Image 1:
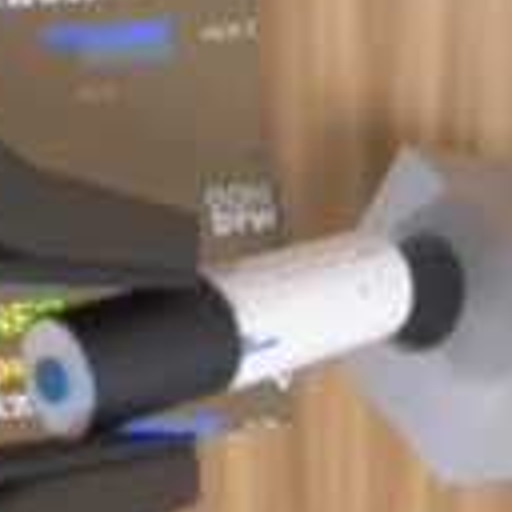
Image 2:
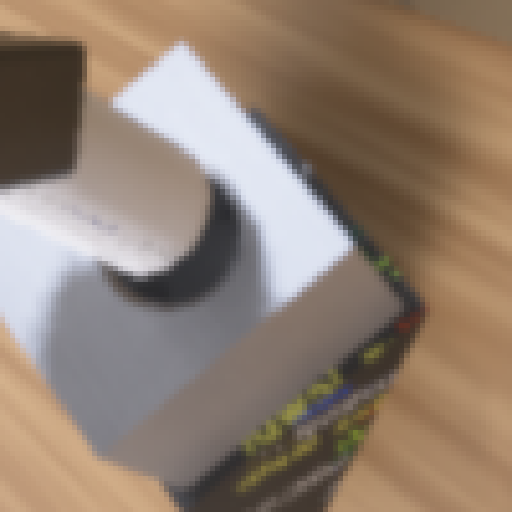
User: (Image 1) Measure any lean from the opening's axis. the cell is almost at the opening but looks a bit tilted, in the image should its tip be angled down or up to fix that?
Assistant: its tip should be angled down.

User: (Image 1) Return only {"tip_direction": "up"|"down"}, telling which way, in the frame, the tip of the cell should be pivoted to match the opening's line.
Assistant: {"tip_direction": "down"}

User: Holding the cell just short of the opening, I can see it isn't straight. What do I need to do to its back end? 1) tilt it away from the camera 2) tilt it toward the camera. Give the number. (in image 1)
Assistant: 1

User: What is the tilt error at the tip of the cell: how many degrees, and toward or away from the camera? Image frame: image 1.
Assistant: 2° away from the camera

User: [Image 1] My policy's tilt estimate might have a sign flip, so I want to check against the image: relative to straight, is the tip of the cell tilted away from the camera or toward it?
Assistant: The tip is tilted away from the camera.
